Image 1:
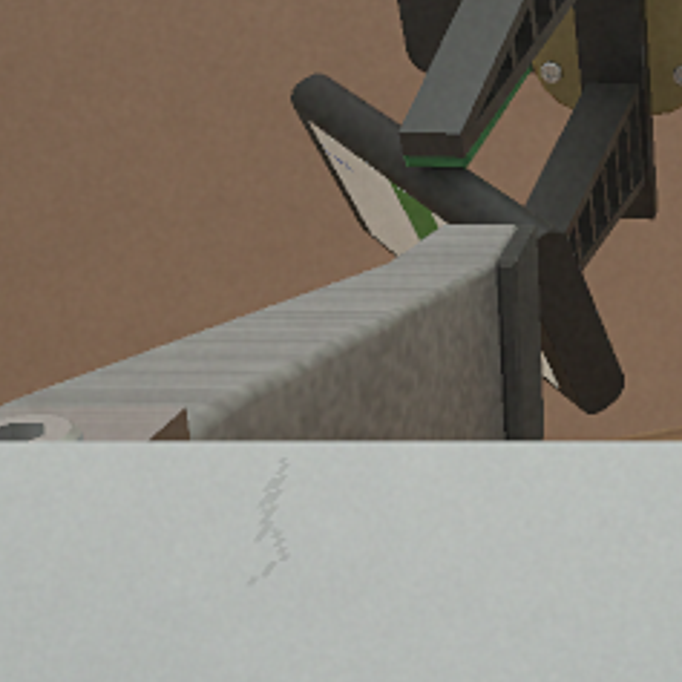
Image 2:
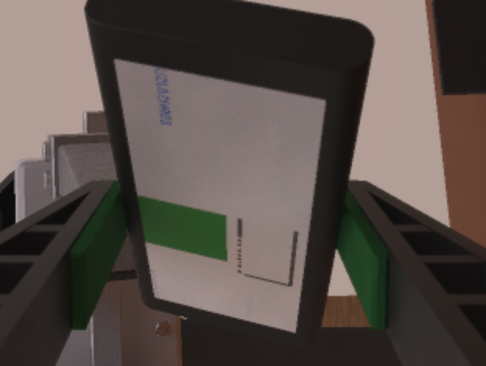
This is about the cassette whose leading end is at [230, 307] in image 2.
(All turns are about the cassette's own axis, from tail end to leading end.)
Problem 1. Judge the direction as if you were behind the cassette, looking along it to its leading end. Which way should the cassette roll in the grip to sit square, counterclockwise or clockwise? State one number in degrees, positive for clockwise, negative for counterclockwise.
-15.0
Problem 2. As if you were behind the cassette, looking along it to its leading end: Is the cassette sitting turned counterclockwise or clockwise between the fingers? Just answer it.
Clockwise
